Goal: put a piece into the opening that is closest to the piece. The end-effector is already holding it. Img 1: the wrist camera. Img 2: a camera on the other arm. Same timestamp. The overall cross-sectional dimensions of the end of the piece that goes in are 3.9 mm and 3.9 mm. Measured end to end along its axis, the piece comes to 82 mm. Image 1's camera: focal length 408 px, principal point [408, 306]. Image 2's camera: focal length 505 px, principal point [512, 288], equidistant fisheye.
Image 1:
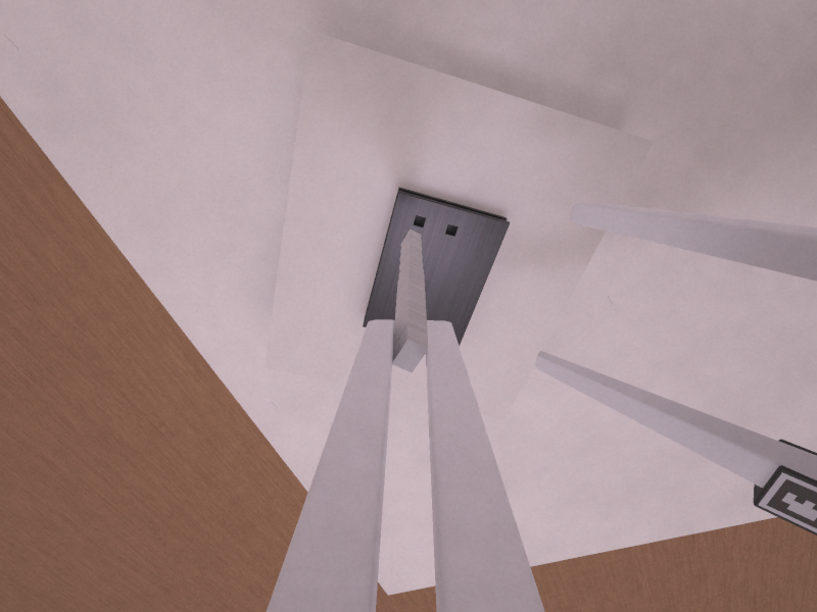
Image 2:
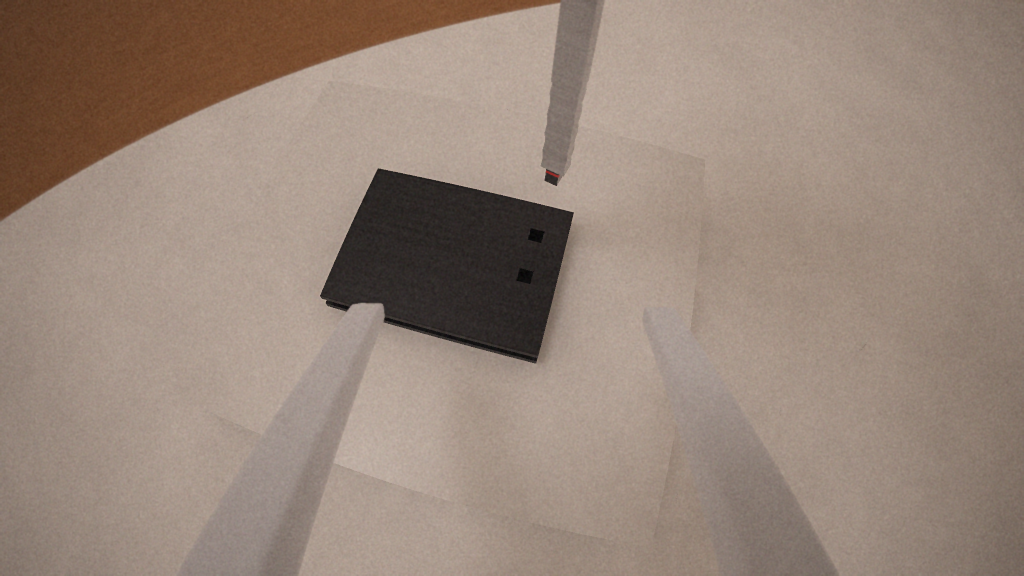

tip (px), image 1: [411, 234]
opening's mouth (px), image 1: [419, 221]
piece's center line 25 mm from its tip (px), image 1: [410, 258]
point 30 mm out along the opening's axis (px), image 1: [420, 244]
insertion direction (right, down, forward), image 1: [0.01, -0.48, 0.88]
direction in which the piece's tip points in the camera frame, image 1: [0.01, -0.48, 0.88]
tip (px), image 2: [553, 179]
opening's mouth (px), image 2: [536, 235]
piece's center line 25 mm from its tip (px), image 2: [563, 121]
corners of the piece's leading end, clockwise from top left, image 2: [550, 171], [562, 177], [556, 186], [544, 181]
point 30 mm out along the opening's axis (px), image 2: [543, 182]
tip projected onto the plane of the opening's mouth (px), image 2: [545, 225]
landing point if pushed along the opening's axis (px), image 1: [411, 214]
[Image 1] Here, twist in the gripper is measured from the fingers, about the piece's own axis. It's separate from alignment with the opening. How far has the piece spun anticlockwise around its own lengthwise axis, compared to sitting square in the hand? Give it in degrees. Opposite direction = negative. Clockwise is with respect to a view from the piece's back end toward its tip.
-28
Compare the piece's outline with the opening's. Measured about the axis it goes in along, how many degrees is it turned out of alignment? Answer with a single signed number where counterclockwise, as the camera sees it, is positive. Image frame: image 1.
-13 degrees
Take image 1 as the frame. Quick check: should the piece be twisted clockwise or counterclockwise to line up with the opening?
counterclockwise
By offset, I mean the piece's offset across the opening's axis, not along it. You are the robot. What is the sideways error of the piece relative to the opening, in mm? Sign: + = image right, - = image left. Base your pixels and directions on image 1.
-3.6 mm
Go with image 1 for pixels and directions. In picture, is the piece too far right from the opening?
No
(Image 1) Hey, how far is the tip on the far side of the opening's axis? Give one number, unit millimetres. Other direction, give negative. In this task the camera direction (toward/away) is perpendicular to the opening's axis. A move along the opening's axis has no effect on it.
-3.3
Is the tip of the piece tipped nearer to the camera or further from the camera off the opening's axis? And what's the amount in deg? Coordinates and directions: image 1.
0 deg
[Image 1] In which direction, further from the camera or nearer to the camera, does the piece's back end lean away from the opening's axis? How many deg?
0 deg
